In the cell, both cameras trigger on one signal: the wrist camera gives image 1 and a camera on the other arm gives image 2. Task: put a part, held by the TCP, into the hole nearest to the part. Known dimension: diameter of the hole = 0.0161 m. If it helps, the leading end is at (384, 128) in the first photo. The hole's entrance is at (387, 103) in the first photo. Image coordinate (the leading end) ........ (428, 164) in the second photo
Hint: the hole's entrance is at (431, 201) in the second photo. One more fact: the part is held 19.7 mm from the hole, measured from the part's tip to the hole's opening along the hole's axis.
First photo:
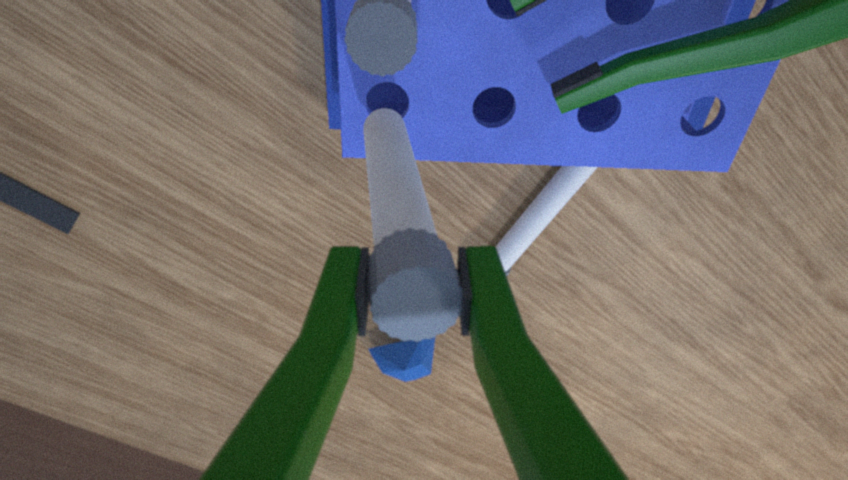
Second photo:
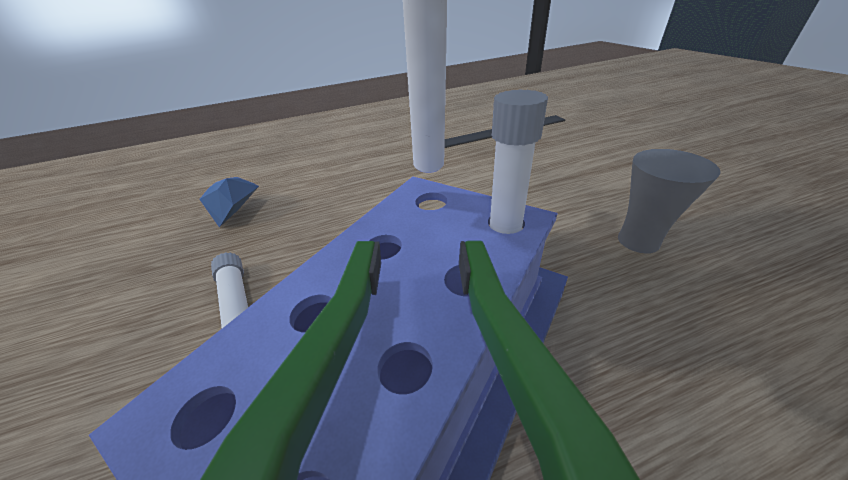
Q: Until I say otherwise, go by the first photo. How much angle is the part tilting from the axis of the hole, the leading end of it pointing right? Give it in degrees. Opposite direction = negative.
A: -6
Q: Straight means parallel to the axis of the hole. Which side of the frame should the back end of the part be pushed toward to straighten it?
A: Left
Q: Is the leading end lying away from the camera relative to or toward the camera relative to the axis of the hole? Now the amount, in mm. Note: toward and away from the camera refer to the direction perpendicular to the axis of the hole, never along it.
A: 0 mm
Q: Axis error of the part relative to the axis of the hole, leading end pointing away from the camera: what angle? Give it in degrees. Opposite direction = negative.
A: 7
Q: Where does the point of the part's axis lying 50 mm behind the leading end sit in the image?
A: (396, 195)
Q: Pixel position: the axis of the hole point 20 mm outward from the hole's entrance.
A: (385, 128)
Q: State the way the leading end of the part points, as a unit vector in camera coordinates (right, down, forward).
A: [-0.12, -0.53, 0.84]
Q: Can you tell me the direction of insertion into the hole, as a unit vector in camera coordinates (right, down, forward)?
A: [-0.01, -0.62, 0.78]
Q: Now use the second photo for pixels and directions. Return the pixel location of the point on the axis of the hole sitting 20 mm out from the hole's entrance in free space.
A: (428, 164)
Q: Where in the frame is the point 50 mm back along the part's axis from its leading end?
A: (425, 42)
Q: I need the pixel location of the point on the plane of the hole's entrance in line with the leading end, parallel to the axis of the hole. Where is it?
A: (431, 200)
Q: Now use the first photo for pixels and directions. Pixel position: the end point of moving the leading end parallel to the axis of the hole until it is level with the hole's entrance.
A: (386, 103)
